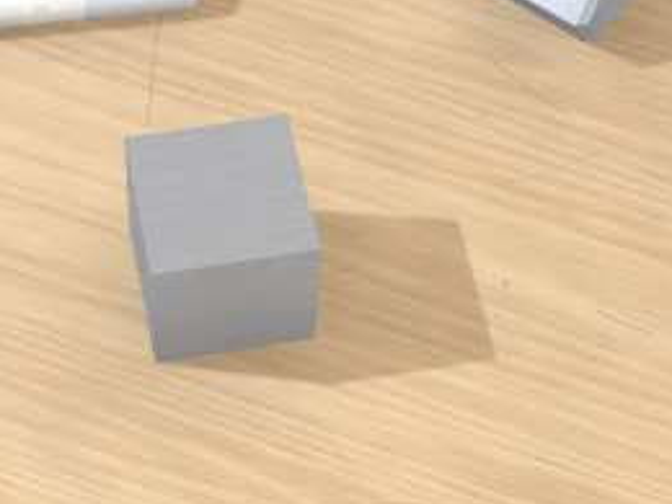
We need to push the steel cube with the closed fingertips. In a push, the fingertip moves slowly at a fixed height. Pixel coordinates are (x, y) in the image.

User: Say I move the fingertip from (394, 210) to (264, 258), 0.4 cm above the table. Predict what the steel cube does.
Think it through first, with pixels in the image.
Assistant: In the image, it goes mostly left.
The center of mass is at (220, 239). Projected to the push's height, it's at (220, 277).
The push's line passes through the center of mass.
Pushing left, through the center of mass, slides it with almost no turn.
Answer: It slides along with almost no turn.
